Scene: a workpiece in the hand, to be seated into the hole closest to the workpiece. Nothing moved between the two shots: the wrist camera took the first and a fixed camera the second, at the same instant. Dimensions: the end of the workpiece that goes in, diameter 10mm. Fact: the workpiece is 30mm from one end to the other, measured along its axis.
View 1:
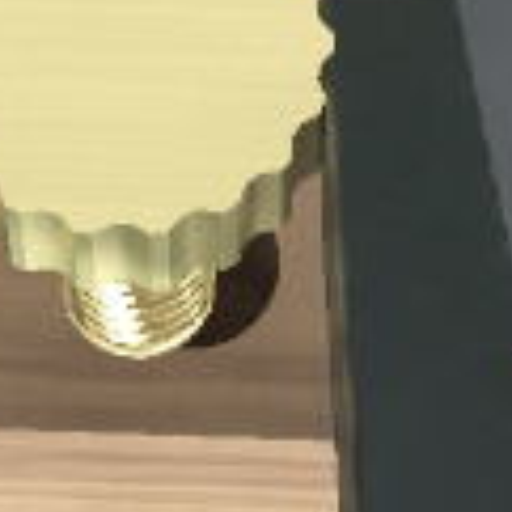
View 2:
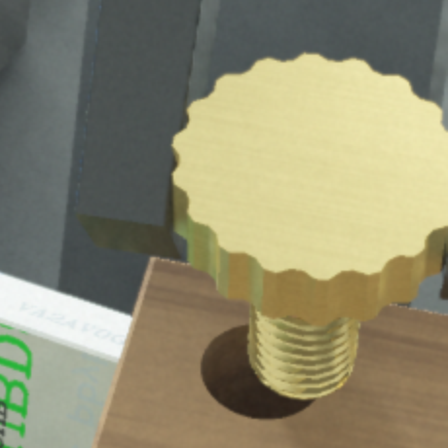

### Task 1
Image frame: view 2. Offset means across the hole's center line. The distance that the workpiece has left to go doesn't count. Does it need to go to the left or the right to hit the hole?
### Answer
left

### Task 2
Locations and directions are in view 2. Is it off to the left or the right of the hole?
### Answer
right

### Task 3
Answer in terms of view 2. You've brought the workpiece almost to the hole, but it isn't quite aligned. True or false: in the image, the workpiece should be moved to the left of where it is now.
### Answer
True

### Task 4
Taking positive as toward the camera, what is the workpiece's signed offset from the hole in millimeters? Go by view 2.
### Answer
-1.7 mm

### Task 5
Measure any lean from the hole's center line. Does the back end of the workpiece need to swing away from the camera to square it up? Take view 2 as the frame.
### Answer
Yes

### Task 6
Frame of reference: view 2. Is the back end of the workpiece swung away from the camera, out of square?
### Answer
No

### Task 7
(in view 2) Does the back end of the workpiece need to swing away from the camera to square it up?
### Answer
Yes
